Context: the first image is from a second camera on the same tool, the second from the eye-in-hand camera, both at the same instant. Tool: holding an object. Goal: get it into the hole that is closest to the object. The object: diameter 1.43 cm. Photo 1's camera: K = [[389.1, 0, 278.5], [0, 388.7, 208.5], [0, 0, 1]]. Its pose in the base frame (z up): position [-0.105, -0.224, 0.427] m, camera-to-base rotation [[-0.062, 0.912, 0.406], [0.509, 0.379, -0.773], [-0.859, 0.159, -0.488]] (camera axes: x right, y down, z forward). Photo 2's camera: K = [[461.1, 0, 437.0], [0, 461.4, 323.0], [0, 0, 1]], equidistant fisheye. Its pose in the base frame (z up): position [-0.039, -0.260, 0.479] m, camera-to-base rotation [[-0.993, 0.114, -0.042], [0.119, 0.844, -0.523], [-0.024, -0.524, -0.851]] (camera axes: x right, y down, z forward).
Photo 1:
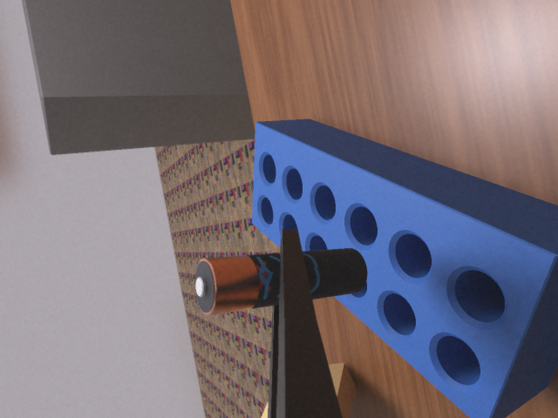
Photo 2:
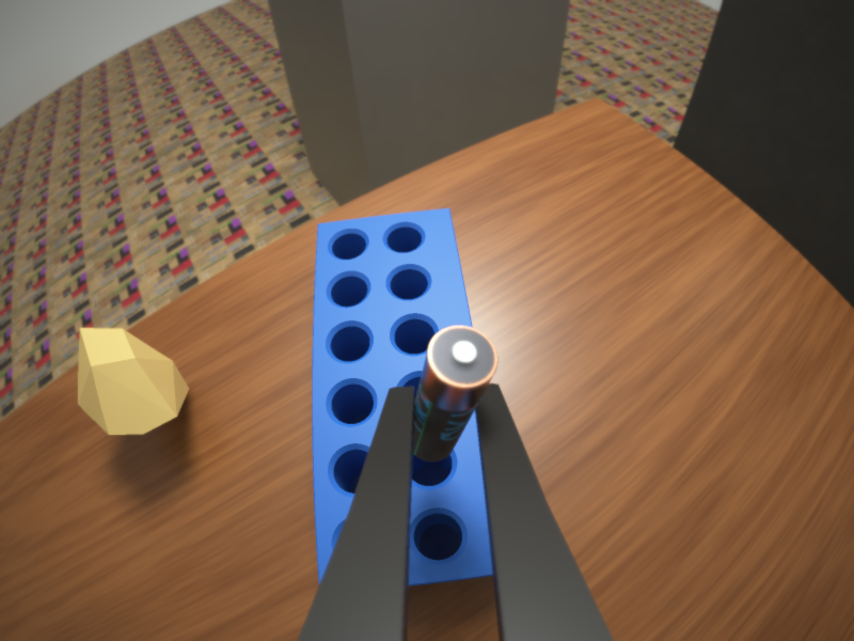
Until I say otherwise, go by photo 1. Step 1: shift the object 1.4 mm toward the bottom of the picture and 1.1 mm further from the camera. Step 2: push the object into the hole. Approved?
Not yet. Swing the object's back end 8 deg toward the bottom of the picture and 6 deg further from the camera, pivoting on its tip. Then make that move, and push it straight in.
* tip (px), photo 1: (352, 270)
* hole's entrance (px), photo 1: (409, 257)
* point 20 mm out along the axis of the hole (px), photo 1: (367, 270)
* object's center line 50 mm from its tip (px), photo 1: (203, 286)
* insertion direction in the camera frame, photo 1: [0.86, -0.16, 0.49]
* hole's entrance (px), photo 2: (428, 462)
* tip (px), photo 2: (431, 439)
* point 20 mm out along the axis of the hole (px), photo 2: (426, 446)
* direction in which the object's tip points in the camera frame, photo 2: [-0.14, 0.55, 0.82]
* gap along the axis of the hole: 26.7 mm
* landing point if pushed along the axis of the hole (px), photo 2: (433, 461)
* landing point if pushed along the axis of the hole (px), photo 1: (409, 252)
